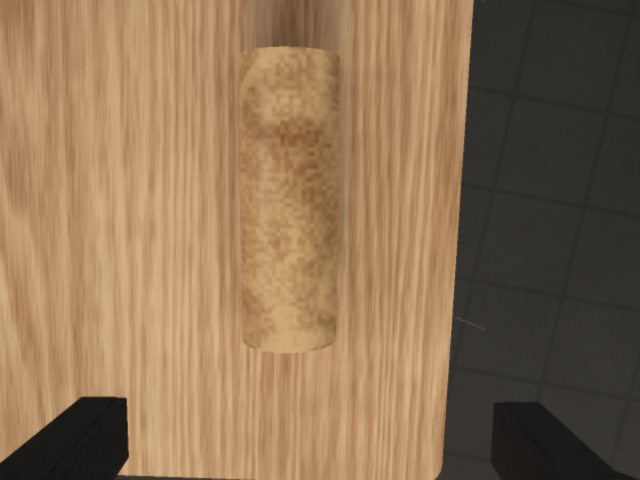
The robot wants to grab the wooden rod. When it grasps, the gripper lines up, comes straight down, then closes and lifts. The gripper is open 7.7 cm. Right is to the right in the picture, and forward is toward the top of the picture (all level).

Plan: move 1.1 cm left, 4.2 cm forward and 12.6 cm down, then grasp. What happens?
It's held firmly, and lifts cleanly.

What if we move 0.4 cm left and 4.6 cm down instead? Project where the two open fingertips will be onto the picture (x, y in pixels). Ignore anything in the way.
(168, 355) and (430, 358)

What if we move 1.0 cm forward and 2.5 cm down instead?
(160, 344) and (463, 348)
